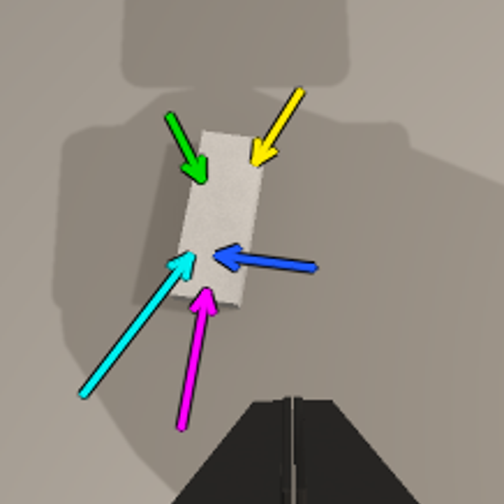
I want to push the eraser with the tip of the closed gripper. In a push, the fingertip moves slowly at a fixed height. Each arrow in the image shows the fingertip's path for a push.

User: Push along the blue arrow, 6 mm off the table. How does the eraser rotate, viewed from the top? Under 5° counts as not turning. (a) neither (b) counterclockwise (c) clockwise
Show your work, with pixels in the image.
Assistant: The push goes from (312, 267) to (218, 255).
In the image, it goes mostly left.
The center of mass is at (220, 217).
The push's line passes below the center of mass.
Pushing left, below the center of mass, turns it clockwise.
Answer: c
